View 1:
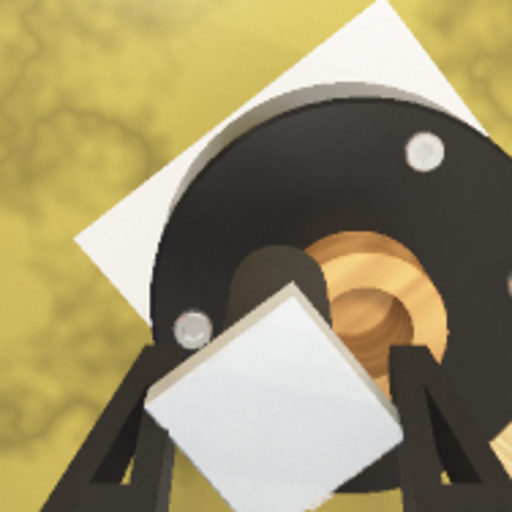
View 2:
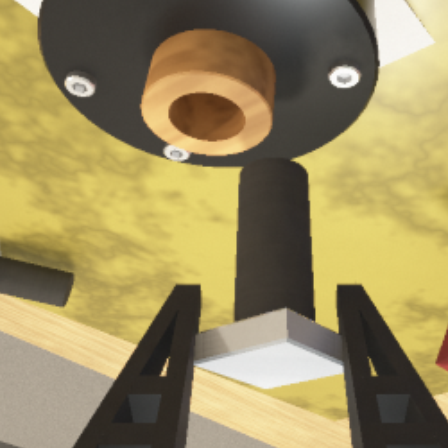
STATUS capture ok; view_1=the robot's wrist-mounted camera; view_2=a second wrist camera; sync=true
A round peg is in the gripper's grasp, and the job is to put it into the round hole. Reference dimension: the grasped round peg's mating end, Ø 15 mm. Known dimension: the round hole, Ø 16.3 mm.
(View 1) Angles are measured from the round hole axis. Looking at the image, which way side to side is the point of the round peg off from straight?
Right

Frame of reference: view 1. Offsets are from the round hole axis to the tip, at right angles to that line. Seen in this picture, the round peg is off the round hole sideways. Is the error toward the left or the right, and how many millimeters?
Toward the left, 11.6 mm

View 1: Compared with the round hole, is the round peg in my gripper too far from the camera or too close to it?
It's too close to the camera.

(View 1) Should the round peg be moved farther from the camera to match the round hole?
Yes

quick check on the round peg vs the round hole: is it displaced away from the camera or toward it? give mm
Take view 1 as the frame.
toward the camera, 13.7 mm
